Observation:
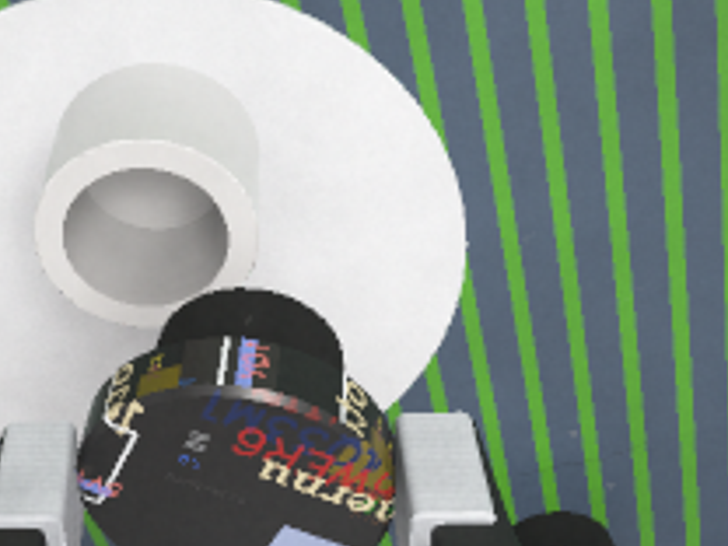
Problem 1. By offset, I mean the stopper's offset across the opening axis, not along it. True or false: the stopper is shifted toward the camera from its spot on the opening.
True

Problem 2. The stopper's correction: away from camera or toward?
Away from the camera.

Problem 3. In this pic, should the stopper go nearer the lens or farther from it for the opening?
Farther

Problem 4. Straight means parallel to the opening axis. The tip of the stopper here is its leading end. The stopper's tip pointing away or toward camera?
toward

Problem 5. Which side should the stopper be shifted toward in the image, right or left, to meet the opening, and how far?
Left, 18.3 mm

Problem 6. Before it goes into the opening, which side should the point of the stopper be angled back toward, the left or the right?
It should be angled back toward the left.
